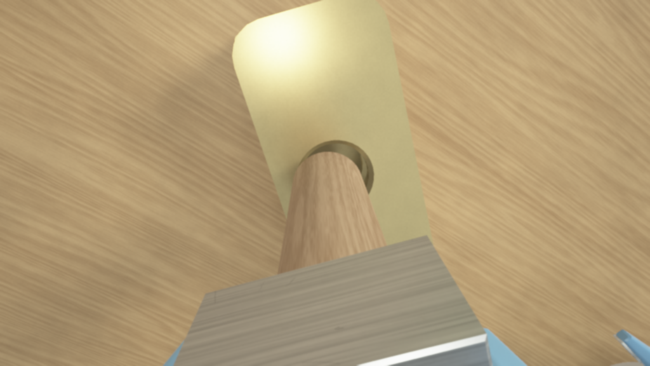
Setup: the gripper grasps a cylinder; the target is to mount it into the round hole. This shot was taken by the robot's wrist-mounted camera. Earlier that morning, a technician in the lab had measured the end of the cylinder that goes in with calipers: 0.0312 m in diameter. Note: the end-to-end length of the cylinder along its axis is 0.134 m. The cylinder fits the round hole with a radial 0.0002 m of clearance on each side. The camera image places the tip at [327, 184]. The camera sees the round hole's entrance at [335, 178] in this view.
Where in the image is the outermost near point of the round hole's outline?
[324, 146]

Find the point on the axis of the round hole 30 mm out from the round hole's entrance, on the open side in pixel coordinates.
[345, 204]

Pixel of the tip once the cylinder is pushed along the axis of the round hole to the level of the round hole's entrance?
[327, 183]

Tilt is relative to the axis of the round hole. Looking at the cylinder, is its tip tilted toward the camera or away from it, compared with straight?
away

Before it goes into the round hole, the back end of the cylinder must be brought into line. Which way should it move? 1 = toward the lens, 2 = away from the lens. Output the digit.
2

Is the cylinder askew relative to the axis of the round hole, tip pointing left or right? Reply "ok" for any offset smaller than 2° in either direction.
right

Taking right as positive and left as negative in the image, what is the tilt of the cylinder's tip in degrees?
4°

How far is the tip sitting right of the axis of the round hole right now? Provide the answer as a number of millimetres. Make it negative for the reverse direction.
-4

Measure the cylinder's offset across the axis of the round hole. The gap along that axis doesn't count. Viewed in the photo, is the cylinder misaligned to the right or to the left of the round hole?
Left
